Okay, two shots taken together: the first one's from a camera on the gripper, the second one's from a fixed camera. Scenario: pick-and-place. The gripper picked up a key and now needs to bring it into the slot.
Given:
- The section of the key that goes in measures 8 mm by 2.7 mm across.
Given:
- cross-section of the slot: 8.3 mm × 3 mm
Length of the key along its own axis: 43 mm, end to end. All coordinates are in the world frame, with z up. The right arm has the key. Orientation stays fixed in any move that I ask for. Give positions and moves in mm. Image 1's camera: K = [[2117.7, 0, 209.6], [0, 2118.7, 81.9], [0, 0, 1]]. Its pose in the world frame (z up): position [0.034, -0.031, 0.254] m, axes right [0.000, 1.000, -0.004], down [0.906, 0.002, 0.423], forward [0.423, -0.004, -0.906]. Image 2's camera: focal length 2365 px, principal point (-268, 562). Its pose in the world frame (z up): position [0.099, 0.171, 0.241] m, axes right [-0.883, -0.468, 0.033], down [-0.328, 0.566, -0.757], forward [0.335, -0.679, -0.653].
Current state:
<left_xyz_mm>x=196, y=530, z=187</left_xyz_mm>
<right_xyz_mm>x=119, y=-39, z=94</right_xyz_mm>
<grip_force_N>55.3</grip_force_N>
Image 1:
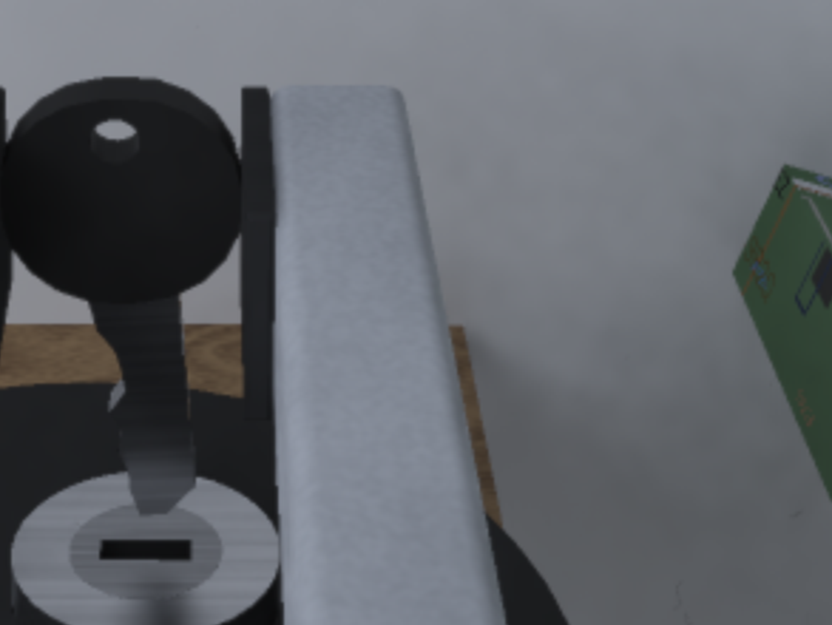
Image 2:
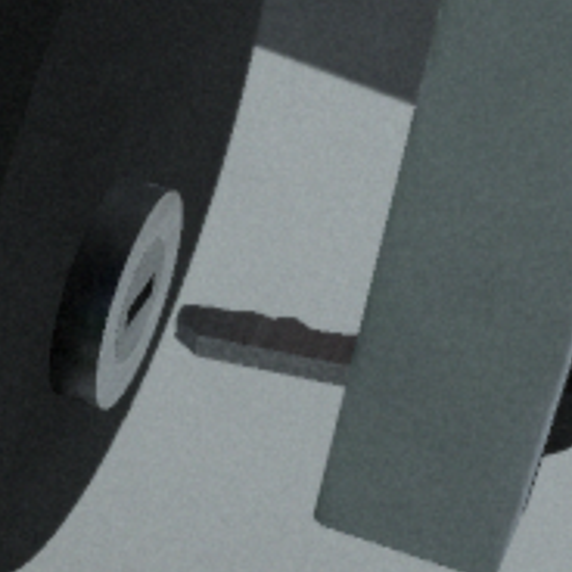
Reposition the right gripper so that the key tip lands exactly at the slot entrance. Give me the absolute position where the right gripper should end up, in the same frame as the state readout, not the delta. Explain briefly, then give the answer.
Now at x=119, y=-39, z=94
Move by x=5, y=-1, z=0
x: 119 + 5 = 124
y: -39 - 1 = -40
z: 94 + 0 = 94
Final answer: x=124, y=-40, z=94
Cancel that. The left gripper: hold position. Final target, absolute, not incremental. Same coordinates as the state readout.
x=196, y=530, z=187
